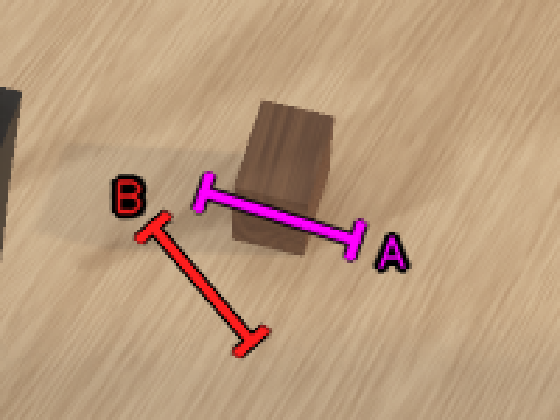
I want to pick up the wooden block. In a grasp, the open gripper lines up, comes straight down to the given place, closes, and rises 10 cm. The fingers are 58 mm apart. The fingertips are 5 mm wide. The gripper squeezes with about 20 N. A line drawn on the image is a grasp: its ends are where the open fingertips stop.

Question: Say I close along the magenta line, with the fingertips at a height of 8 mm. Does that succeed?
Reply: Yes
